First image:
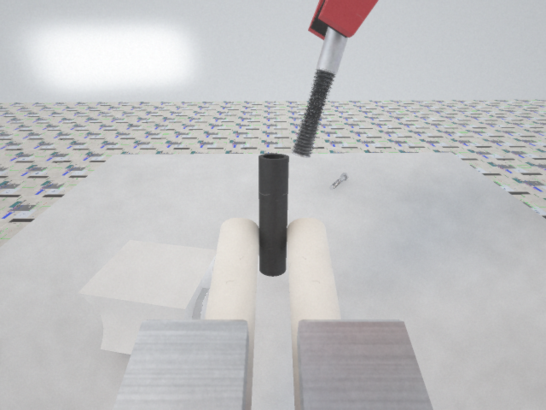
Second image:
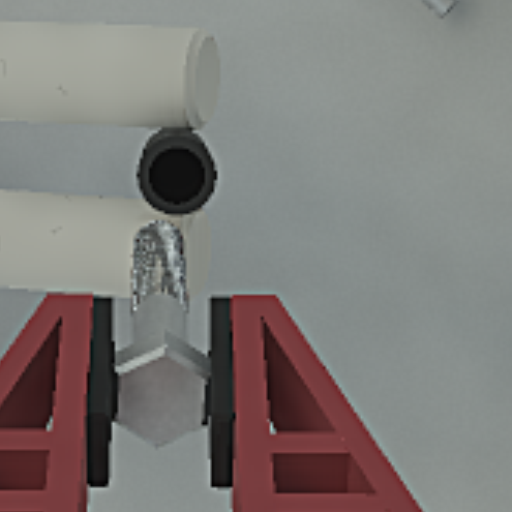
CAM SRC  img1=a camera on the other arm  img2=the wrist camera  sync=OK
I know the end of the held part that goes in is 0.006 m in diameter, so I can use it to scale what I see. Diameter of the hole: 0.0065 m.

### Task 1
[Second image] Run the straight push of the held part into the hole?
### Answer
No. Tilt the held part's rear end 15 degrees toward the top of the picture, pivoting on its leading end. Move the held part 2.1 mm right and 7.7 mm toward the top of the picture. Then push it straight in.
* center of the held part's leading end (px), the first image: [300, 155]
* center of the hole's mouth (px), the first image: [273, 156]
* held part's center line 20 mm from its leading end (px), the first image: [322, 84]
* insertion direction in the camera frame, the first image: [-0.01, 0.94, 0.35]
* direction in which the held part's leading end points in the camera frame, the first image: [-0.27, 0.91, 0.32]
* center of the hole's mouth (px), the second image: [176, 175]
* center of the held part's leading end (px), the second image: [158, 243]
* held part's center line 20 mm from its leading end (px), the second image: [159, 308]
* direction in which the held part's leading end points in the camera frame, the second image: [0.01, -0.42, 0.91]
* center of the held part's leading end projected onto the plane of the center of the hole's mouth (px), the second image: [158, 243]
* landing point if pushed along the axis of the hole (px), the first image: [300, 157]
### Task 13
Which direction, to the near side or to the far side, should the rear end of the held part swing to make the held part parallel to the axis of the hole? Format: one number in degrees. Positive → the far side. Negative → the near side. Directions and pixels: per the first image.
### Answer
-2
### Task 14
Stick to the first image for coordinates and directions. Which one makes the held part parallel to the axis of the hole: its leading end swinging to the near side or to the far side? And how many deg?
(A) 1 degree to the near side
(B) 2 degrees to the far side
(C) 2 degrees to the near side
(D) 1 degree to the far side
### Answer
B
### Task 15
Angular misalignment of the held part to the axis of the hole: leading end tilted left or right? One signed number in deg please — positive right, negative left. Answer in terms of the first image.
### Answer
-15
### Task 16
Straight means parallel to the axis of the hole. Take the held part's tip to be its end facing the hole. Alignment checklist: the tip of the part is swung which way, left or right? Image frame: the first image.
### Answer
left
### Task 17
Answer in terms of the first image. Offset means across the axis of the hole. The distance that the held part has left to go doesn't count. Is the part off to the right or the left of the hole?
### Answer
It's off to the right.
